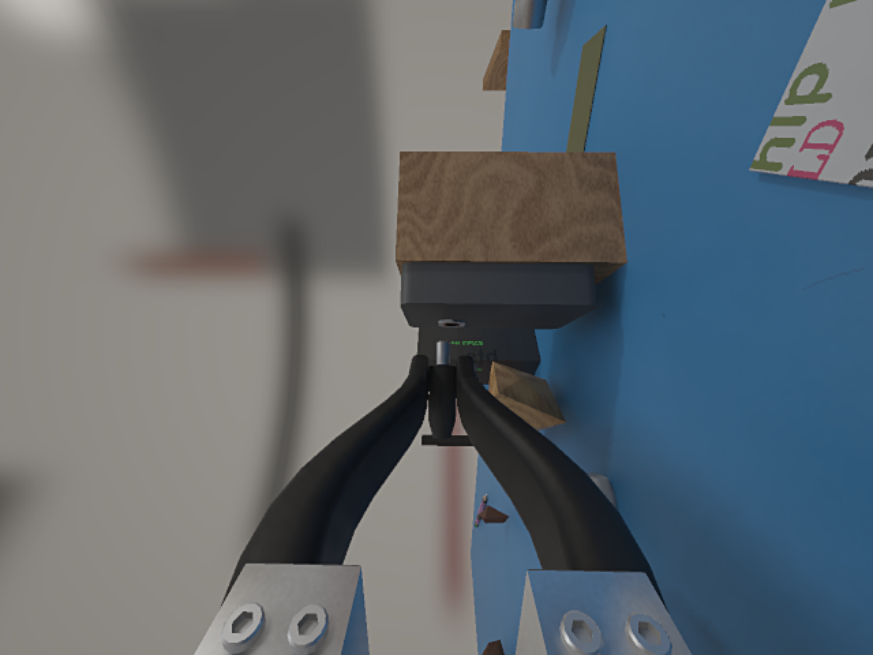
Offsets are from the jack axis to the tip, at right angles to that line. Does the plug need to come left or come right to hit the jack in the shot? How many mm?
Right, 3.7 mm
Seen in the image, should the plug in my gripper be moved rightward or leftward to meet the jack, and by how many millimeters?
Rightward, 3.7 mm
